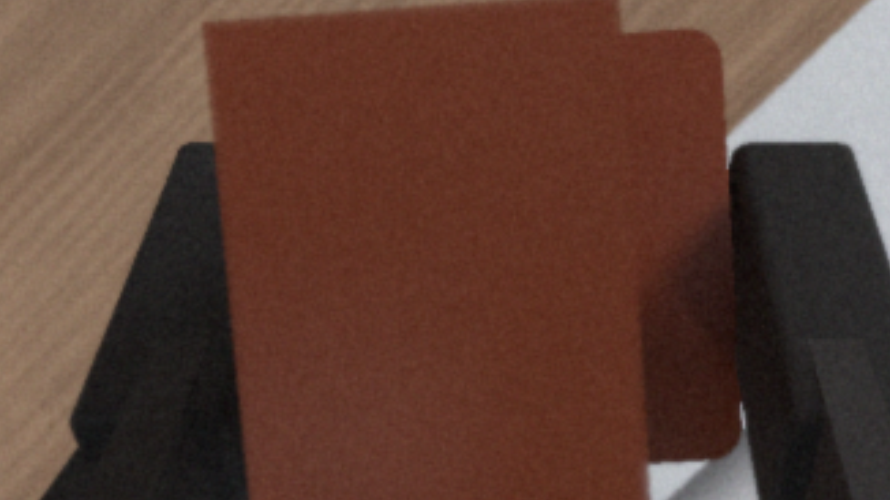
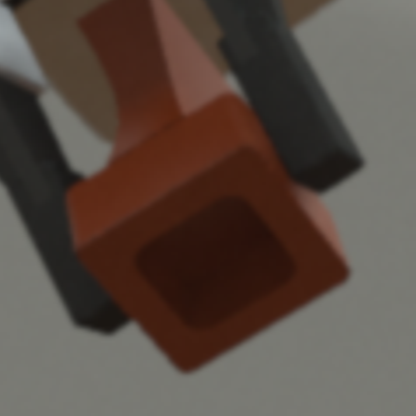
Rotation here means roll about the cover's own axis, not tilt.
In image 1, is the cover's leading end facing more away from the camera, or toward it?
Away

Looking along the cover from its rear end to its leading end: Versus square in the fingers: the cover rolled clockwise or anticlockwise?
Anticlockwise
